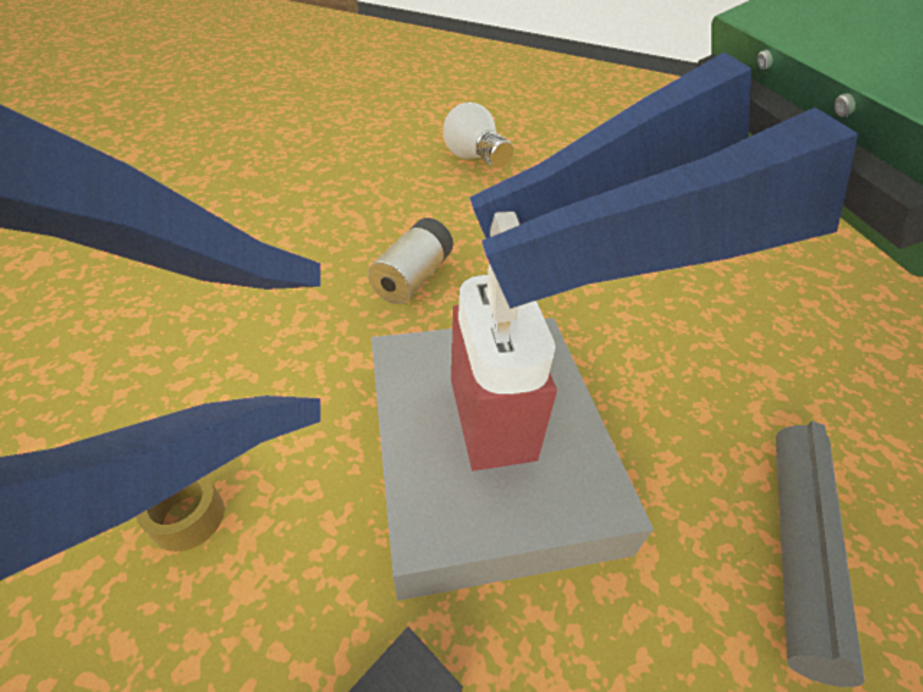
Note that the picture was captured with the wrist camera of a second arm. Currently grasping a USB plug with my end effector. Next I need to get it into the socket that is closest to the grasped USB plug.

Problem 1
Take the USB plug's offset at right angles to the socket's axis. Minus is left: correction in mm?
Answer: 1 mm

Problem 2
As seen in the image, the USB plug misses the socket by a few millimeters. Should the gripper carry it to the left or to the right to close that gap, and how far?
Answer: To the right, 1 mm

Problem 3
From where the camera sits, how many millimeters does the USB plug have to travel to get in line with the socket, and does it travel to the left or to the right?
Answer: 1 mm, to the right

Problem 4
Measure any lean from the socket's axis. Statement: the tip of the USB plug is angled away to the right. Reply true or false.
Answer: true

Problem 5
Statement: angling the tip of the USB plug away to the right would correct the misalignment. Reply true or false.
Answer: false
